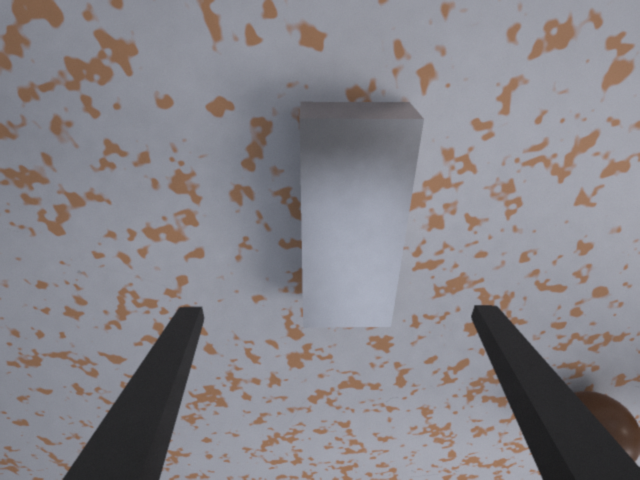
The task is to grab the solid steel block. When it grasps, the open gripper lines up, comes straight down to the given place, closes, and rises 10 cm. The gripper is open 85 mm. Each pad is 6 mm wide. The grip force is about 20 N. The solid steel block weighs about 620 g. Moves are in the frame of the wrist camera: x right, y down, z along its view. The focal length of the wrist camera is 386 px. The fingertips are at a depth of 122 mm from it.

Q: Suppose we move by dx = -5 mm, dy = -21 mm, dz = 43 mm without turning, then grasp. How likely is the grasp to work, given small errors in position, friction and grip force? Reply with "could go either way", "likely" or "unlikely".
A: likely

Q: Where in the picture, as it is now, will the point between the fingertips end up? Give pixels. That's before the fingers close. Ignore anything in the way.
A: (322, 242)
